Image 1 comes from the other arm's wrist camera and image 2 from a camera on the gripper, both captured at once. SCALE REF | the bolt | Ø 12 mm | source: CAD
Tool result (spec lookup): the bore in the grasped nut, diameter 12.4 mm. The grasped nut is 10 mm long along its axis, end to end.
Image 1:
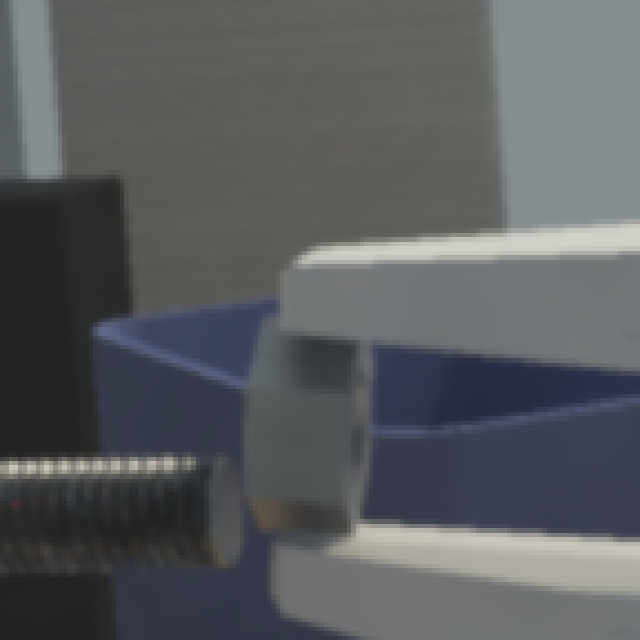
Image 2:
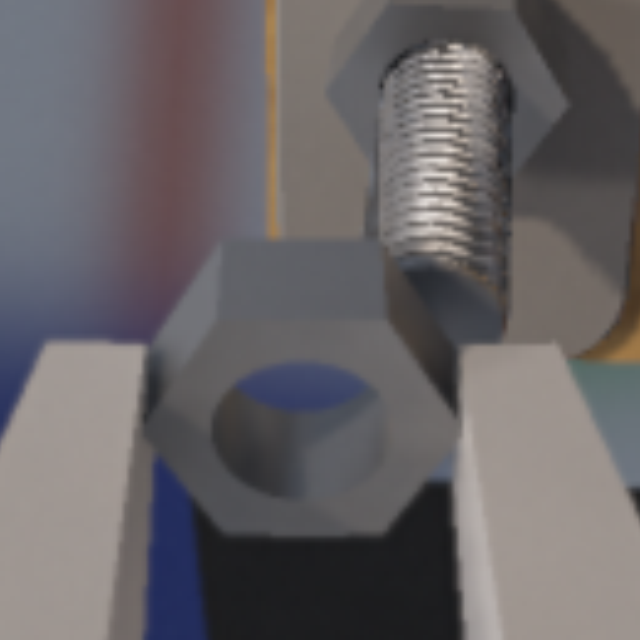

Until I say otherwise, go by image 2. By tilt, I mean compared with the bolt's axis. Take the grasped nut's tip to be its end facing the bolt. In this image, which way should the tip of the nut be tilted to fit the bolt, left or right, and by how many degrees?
Right, 6 degrees
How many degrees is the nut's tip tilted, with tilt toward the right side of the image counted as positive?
-6°
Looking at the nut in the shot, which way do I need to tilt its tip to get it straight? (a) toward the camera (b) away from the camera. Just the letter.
a
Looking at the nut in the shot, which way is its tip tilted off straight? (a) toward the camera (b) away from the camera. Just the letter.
b
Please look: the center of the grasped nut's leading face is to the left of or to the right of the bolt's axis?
Left
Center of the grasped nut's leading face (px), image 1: (260, 422)
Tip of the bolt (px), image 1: (230, 511)
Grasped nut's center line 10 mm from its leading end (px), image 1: (357, 429)
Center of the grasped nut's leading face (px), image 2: (302, 346)
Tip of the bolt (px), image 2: (429, 324)
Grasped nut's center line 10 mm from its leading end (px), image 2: (302, 431)
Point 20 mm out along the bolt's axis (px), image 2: (415, 511)
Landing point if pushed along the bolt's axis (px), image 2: (307, 313)
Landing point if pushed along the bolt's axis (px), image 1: (223, 423)
